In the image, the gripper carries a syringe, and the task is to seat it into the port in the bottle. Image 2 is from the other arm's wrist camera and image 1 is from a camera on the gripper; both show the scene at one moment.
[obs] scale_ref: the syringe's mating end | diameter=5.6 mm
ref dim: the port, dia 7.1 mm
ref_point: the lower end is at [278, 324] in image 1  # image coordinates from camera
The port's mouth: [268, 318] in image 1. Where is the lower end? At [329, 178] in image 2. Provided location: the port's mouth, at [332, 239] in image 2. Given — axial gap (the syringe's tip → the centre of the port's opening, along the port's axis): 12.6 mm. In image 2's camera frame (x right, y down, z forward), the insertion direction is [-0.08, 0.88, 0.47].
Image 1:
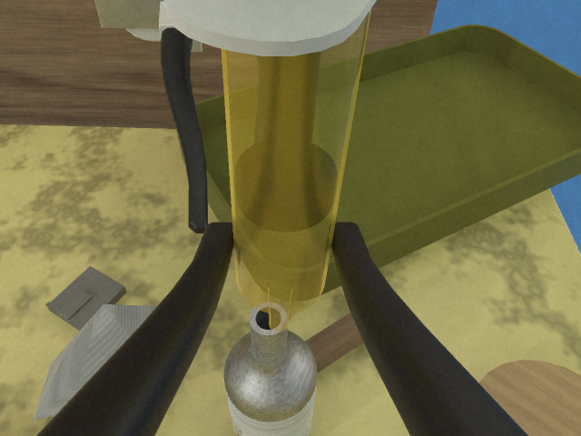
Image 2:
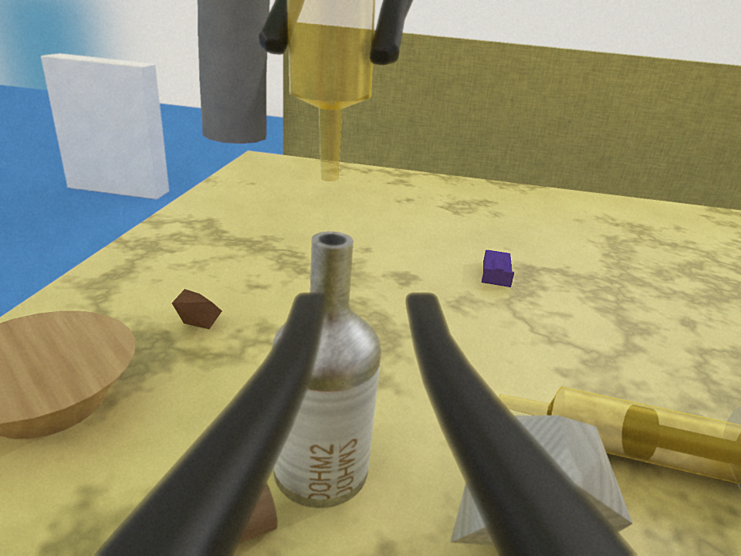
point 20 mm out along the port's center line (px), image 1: [266, 276]
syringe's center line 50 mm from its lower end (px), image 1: [286, 174]
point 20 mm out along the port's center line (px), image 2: [336, 160]
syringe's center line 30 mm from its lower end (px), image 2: [331, 50]
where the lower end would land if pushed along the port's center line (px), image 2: [327, 224]
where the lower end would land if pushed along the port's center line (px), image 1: [278, 348]
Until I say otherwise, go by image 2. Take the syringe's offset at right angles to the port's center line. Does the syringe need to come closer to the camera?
Yes.
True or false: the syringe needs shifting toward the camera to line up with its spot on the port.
True
